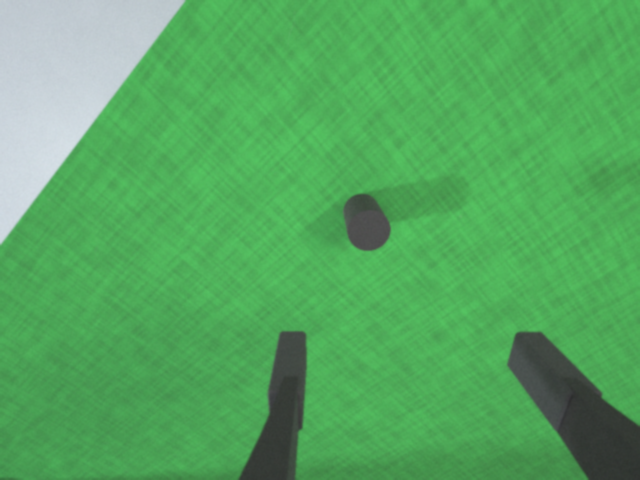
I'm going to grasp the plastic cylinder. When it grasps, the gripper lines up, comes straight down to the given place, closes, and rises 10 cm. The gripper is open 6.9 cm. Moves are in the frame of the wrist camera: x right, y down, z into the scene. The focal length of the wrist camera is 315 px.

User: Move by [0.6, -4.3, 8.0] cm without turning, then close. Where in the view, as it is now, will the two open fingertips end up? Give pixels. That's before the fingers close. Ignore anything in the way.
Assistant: [322, 230] and [438, 230]

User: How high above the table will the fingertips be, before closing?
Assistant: 2.1 cm

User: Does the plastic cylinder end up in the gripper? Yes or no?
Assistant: Yes

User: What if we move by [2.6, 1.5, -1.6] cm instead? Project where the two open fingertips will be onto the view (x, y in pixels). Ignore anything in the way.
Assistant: [394, 420] and [633, 421]

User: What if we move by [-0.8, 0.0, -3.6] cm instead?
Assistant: [267, 402] and [572, 403]
